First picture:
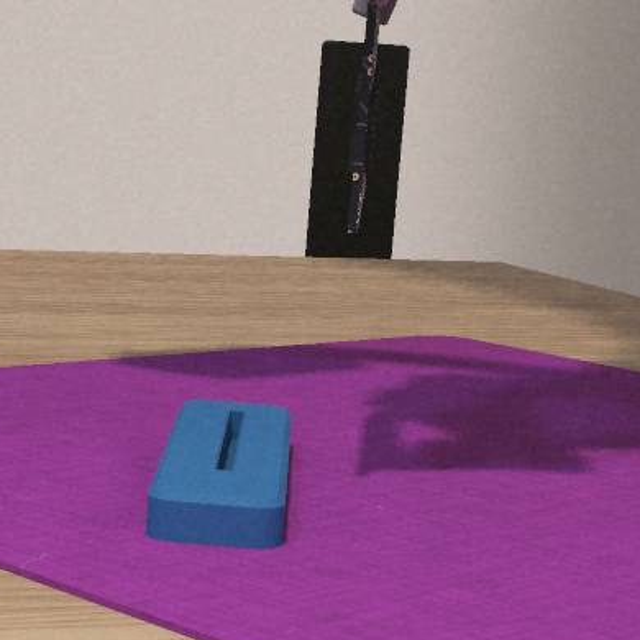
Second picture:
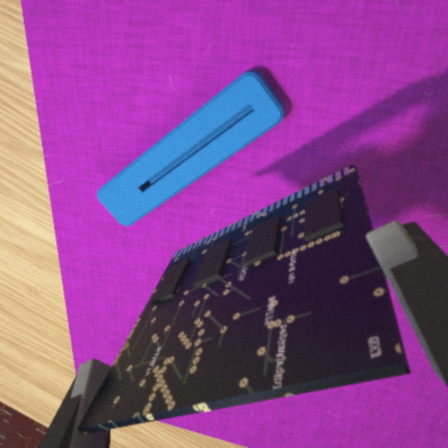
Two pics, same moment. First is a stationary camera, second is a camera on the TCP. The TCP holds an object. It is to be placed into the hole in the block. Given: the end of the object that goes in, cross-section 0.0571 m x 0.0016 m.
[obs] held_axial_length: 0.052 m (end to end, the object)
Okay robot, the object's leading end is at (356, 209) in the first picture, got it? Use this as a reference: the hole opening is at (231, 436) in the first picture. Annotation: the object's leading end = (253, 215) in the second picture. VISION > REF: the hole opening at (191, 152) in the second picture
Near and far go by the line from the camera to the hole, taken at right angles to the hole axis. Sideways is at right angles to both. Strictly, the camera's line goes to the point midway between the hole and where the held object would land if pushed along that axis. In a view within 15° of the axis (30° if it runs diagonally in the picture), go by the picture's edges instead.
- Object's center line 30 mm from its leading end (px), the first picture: (371, 42)
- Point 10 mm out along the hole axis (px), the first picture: (235, 381)
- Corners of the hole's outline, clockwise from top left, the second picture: (138, 187), (249, 104), (254, 110), (142, 192)
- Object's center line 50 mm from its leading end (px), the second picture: (202, 396)
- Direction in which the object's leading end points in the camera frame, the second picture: [0.28, -0.43, 0.86]
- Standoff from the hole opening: 39.9 mm
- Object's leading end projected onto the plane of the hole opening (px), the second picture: (264, 162)
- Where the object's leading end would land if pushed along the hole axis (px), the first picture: (338, 424)

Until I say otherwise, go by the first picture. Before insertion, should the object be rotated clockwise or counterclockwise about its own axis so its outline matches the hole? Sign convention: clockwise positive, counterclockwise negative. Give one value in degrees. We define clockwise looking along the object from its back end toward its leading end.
-2

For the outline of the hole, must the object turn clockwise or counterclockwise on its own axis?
Counterclockwise

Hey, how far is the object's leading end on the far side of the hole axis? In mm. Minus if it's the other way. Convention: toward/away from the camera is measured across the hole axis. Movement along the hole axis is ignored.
20.5

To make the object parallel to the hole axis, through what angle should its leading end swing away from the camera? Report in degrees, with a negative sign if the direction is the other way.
-4

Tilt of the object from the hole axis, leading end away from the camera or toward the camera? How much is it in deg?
Away, 4 degrees

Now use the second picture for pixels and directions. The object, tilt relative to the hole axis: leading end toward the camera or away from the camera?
Toward
